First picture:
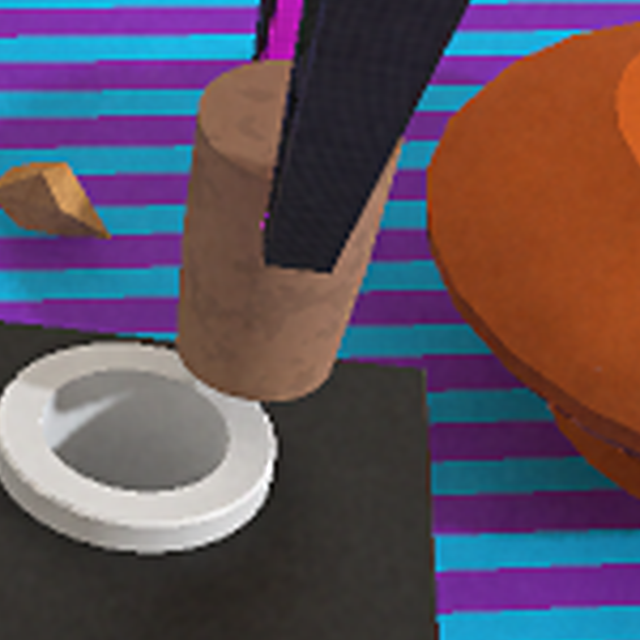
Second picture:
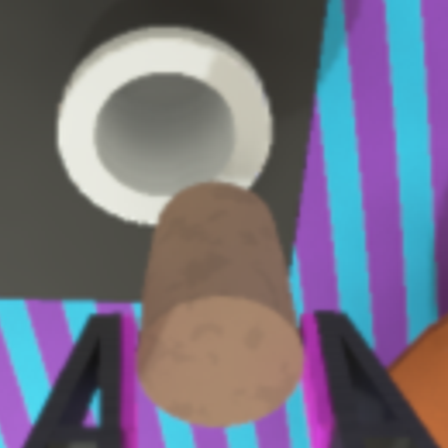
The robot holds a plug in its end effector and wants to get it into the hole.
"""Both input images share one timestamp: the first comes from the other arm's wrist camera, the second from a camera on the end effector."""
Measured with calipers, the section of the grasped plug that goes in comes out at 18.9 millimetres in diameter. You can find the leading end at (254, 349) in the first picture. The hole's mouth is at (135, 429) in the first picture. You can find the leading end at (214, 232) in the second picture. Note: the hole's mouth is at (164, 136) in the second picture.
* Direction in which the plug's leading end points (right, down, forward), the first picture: [-0.08, 0.67, 0.74]
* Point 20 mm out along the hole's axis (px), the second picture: (168, 213)
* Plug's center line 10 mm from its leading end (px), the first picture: (269, 273)
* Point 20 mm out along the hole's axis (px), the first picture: (161, 273)
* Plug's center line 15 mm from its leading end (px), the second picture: (217, 296)
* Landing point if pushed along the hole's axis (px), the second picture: (212, 208)
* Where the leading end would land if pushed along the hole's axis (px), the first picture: (245, 396)
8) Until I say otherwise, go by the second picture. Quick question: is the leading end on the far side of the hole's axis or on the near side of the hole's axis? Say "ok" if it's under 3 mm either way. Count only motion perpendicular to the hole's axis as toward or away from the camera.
Far side
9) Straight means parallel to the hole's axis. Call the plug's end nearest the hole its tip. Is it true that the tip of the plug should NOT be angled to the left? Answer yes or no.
no
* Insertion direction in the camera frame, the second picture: [-0.04, -0.62, 0.78]
